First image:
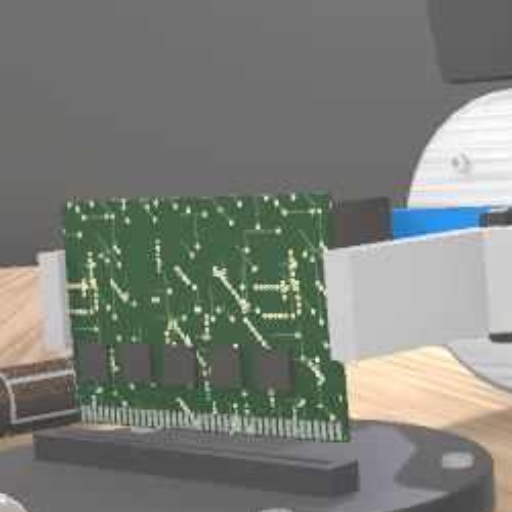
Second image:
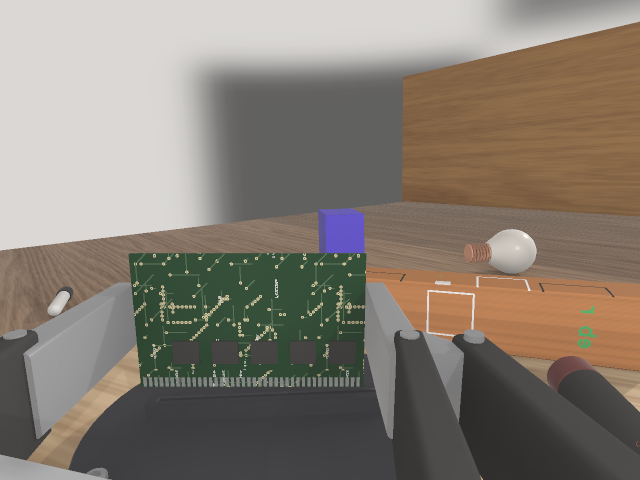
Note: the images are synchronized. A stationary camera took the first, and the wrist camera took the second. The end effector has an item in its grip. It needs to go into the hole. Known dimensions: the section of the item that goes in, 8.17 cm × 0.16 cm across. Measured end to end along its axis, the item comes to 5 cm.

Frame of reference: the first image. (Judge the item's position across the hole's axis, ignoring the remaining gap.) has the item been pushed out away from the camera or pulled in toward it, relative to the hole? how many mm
pulled in toward the camera, 4 mm
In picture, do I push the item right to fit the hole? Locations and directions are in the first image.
No
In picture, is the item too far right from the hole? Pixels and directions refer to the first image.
Yes
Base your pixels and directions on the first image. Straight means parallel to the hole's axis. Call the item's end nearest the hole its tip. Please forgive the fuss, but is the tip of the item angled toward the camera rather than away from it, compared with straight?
Yes
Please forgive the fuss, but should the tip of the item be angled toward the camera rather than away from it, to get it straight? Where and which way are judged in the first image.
No
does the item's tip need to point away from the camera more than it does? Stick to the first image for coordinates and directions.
yes
